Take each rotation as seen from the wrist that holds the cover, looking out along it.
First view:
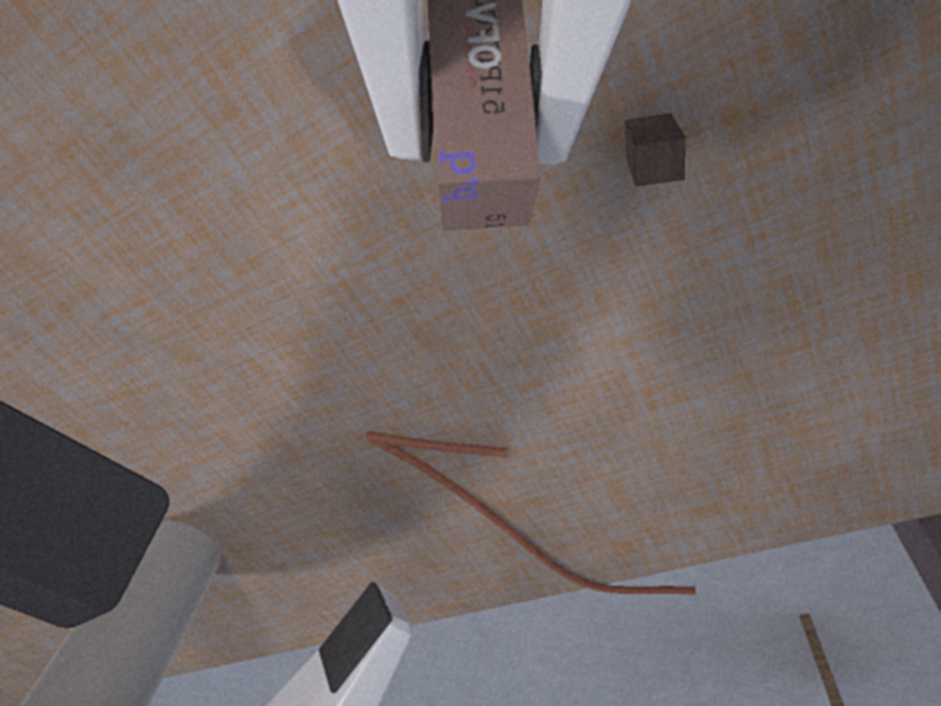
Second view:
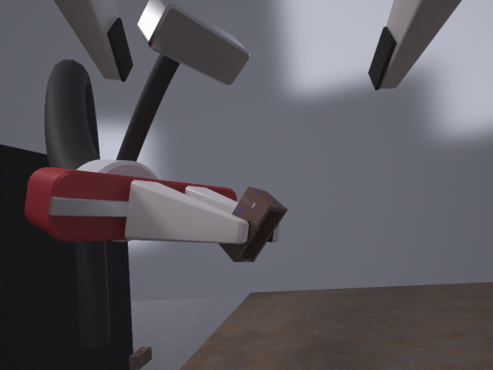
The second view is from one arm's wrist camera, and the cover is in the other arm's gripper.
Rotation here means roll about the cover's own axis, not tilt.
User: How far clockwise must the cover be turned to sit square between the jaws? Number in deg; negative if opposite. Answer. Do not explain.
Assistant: 6
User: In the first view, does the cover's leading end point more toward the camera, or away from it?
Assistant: Away
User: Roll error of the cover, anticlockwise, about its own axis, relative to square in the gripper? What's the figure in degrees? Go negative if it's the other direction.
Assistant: 6
